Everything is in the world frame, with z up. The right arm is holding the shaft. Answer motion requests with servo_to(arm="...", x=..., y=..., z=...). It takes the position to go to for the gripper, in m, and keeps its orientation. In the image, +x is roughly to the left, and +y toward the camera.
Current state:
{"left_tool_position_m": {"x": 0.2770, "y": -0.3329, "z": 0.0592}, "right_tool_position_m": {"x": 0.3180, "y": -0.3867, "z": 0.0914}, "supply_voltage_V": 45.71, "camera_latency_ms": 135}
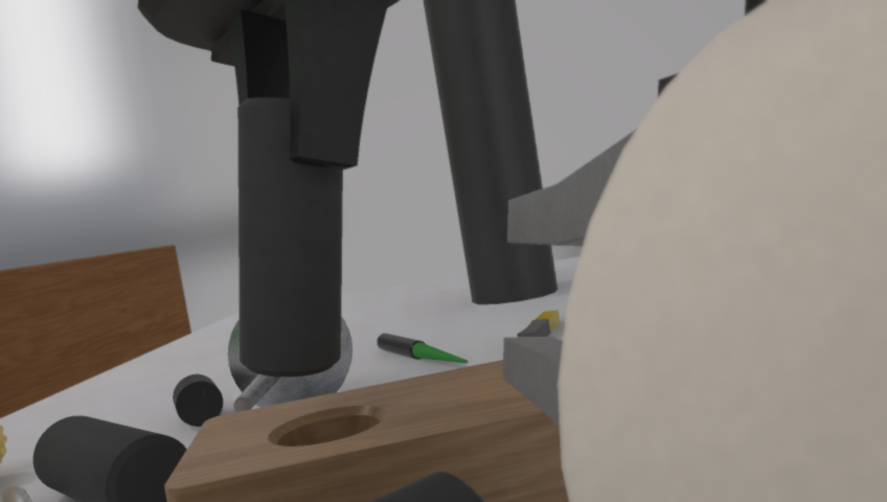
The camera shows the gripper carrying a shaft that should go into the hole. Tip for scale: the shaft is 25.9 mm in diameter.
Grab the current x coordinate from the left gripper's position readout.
0.2770
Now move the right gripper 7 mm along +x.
servo_to(arm="right", x=0.3250, y=-0.3867, z=0.0914)
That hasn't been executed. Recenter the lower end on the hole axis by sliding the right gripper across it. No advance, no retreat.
servo_to(arm="right", x=0.3110, y=-0.3794, z=0.0914)
